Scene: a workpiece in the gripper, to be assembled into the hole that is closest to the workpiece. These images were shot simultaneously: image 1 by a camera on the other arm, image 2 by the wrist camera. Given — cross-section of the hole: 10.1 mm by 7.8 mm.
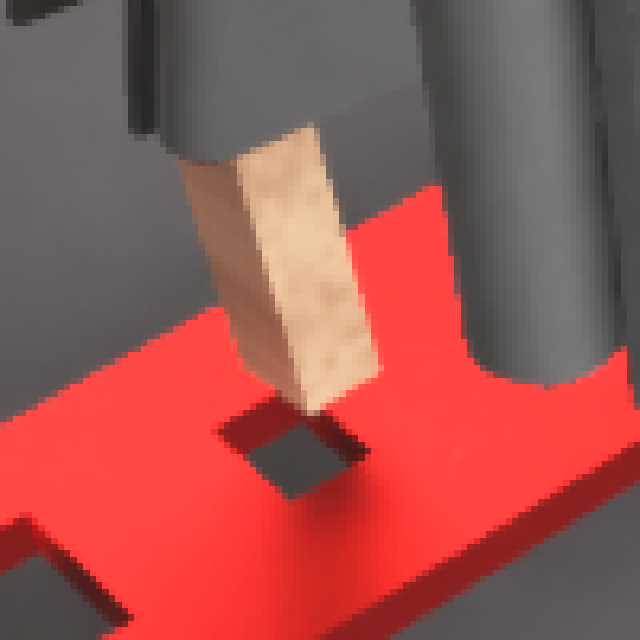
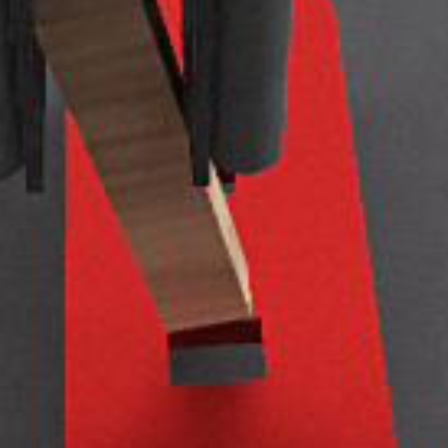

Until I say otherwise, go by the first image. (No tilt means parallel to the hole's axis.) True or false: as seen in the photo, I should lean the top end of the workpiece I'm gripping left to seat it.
False
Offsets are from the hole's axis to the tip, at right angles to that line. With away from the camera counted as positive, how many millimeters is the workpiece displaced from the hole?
1.7 mm
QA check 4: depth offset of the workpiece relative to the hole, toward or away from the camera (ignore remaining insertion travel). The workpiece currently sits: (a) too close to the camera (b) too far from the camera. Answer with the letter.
b
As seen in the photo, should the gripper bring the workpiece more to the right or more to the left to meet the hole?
It should bring it more to the left.
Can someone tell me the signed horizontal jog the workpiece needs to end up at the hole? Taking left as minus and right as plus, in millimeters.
-2.2 mm
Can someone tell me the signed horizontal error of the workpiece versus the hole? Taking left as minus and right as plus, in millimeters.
+2.2 mm
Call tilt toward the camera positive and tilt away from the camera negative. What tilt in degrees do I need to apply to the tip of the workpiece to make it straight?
-8°
